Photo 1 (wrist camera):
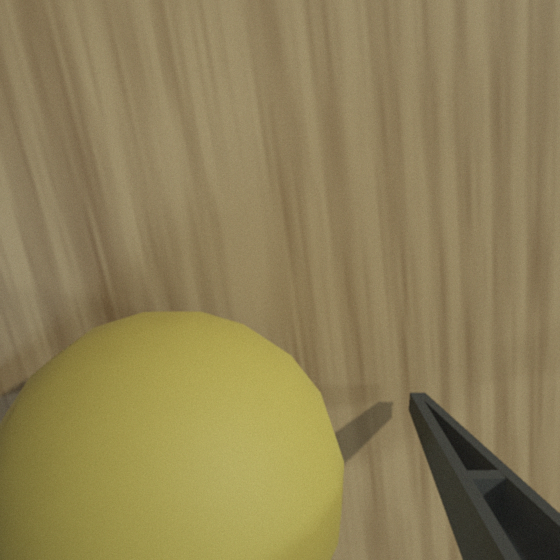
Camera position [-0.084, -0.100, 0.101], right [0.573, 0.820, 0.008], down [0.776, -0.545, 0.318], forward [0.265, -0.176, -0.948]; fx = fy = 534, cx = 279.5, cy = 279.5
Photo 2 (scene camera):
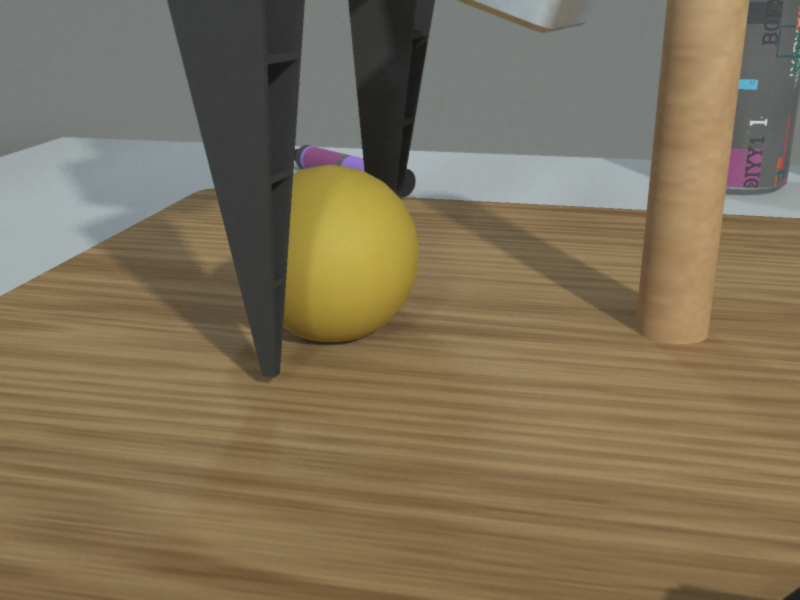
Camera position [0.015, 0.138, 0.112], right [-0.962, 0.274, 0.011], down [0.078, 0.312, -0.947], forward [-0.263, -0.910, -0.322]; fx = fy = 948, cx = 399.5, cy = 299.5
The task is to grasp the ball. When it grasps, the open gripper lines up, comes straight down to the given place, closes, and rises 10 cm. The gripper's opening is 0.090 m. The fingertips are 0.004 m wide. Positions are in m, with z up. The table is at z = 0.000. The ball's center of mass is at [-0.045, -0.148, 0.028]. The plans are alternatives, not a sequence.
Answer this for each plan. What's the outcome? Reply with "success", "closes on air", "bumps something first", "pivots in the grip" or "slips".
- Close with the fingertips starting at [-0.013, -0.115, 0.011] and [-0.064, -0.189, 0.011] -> success
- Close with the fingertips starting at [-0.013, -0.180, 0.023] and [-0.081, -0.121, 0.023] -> success
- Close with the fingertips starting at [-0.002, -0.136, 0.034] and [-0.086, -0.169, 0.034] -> success
